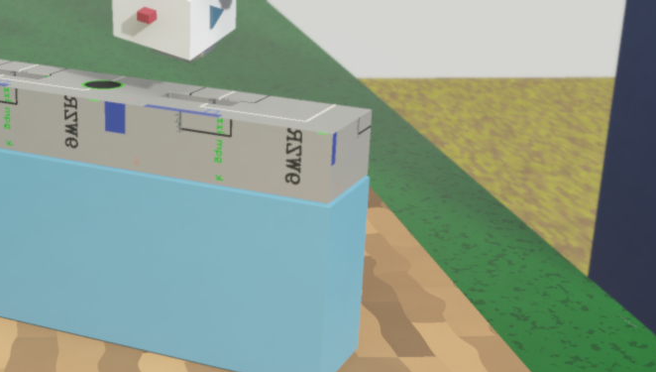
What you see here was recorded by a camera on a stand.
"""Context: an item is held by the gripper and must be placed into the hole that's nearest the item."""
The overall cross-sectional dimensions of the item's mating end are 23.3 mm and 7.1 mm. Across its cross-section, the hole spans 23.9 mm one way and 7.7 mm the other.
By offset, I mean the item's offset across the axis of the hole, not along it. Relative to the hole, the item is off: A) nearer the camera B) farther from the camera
B
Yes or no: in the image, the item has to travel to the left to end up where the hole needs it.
No
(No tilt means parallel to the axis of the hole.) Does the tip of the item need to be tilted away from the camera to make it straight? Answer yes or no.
no
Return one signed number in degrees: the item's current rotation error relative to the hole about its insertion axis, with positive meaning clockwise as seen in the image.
6
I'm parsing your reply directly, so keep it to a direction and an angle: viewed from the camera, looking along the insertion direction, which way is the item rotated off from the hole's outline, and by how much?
clockwise 6°
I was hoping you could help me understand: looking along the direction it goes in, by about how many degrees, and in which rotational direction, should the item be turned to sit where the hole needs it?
6° counterclockwise
